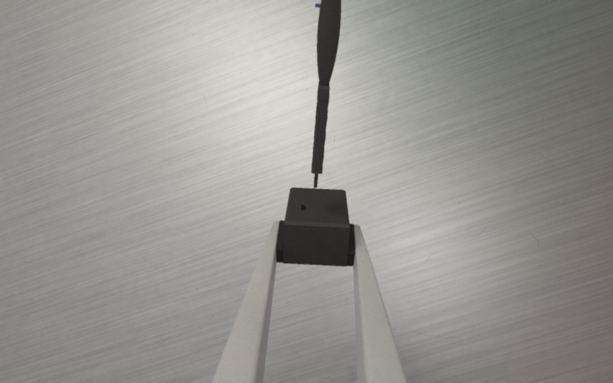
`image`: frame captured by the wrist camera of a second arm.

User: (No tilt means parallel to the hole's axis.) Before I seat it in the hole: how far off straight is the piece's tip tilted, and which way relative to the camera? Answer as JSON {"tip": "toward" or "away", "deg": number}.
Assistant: {"tip": "away", "deg": 4}

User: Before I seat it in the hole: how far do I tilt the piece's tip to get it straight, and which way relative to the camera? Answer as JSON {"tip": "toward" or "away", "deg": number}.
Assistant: {"tip": "toward", "deg": 4}

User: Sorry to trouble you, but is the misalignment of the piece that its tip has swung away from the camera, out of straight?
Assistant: Yes

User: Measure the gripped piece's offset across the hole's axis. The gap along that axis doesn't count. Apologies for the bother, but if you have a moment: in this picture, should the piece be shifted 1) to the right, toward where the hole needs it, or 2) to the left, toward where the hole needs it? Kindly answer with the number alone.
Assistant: 2

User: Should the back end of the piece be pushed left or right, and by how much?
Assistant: Left, 2°

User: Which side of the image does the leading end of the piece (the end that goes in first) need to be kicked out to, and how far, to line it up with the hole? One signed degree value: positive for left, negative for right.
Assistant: -2°

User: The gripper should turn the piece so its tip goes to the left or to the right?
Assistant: So the tip goes to the right.
